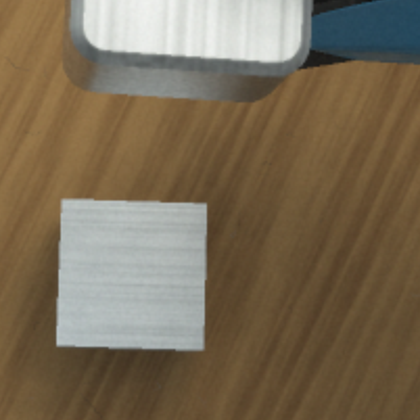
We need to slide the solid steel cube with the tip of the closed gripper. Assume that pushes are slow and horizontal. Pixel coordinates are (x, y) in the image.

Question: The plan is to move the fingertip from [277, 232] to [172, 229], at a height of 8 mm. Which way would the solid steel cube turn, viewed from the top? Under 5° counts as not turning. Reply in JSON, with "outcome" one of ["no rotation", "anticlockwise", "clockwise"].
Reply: {"outcome": "anticlockwise"}
